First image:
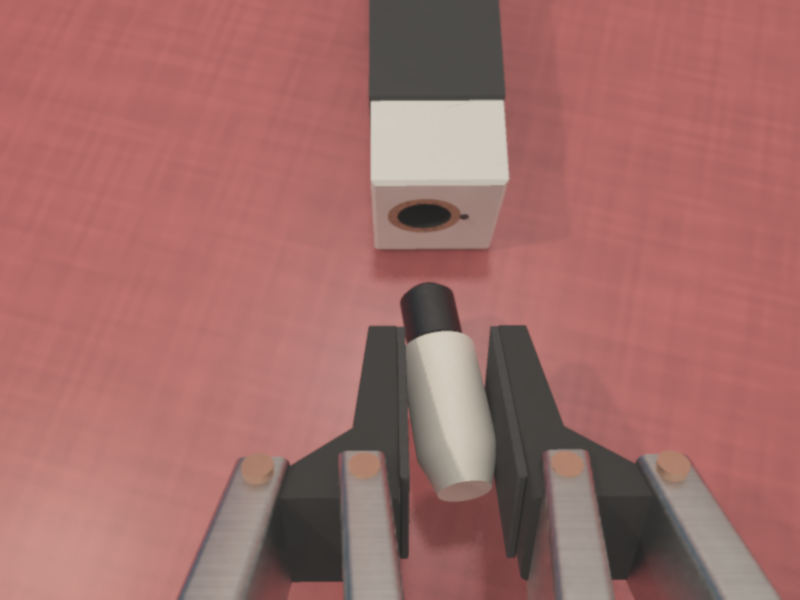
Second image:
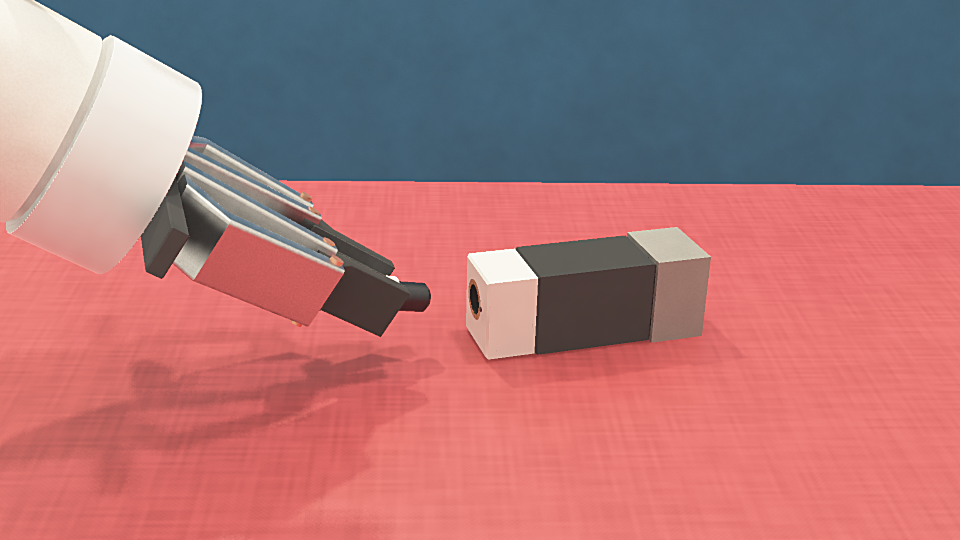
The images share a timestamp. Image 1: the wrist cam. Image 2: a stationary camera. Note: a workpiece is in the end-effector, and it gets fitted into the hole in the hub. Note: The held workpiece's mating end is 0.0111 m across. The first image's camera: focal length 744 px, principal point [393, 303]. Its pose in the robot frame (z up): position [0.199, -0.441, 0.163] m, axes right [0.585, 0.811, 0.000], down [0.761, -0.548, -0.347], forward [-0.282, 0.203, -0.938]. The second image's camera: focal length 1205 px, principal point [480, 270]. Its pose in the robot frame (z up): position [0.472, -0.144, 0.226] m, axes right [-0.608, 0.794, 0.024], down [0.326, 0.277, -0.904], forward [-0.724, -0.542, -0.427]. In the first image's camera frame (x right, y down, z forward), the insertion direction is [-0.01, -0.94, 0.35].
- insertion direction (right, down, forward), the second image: [0.96, -0.11, 0.28]
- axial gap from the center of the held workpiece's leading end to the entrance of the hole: 19.0 mm
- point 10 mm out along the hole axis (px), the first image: [425, 258]
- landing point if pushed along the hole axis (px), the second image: [474, 292]
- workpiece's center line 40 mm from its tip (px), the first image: [462, 480]
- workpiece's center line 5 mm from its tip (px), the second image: [414, 296]

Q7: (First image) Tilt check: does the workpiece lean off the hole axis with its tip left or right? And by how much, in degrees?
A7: left, 8°
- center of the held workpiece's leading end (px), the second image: [426, 297]
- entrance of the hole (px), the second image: [474, 299]

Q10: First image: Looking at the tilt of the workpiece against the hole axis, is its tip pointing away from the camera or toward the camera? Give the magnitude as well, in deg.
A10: away, 14°

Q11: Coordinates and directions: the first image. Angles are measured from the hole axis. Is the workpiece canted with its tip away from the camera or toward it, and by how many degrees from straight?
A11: Tip away from the camera, 14°
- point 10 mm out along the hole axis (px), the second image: [449, 302]

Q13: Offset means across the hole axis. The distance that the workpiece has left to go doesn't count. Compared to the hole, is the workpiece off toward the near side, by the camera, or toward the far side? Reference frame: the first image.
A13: Toward the near side, 3.0 mm.

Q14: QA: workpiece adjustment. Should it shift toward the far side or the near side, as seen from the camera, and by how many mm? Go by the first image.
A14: Far side, 3.0 mm
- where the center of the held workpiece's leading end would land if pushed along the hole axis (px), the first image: [423, 209]
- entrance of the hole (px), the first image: [424, 216]
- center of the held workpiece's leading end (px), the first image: [425, 293]

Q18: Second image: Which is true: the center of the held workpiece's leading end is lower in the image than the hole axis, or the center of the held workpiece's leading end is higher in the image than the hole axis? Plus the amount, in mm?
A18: higher, 2.7 mm

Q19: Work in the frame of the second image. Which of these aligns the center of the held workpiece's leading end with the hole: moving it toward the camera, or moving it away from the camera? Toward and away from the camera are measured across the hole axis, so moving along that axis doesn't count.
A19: away
